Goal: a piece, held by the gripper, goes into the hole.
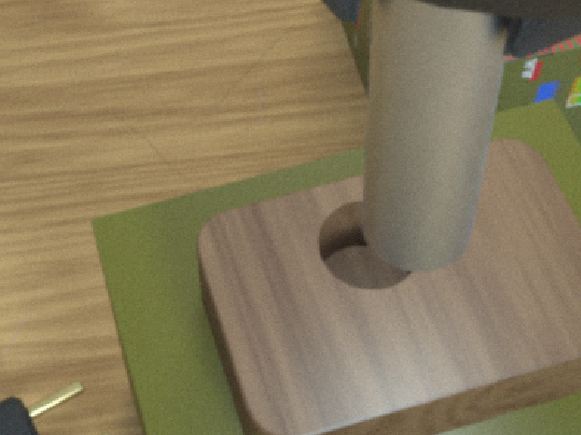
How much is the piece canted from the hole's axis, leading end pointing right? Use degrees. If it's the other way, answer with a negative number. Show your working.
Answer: Leading end at [415, 229]
50 mm back along its center line: [435, 65]
If it were straight, that would be at [447, 70]
The difference has a component of 12.9 px left
At about 6.43 px/mm, that's 12.9 / 6.43 = 2.0 mm
Its top leans asin(2.0 / 50) = 2° that way, so its leading end points right
So: 2
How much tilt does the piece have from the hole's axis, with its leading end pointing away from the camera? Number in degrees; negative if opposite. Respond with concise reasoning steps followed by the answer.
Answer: Leading end at [415, 229]
50 mm back along its center line: [435, 65]
If it were straight, that would be at [447, 70]
The difference has a component of 3.5 px farther from the camera
At about 4.97 px/mm, that's 3.5 / 4.97 = 0.7 mm
Its top leans asin(0.7 / 50) = 1° that way, so its leading end points closer to the camera
So: -1
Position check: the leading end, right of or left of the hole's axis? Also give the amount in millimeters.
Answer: Right, 8.7 mm
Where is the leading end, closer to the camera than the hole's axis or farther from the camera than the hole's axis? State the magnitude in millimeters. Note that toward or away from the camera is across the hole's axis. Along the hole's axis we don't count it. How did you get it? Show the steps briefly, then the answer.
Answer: Leading end at [415, 229], hole at [369, 243]
Gap along the axis ≈ 28.6 mm
Pushed straight in, it lands at [402, 297]
Its miss has a component of 46.7 px closer to the camera
Scale that way ≈ 4.11 px/mm
Offset = 46.7 / 4.11 = 11.4 mm
So: Closer, 11.4 mm
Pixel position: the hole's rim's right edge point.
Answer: [420, 253]
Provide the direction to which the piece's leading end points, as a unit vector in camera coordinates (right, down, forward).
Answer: [0.08, 0.59, 0.80]
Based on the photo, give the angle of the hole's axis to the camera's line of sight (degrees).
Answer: 30 deg
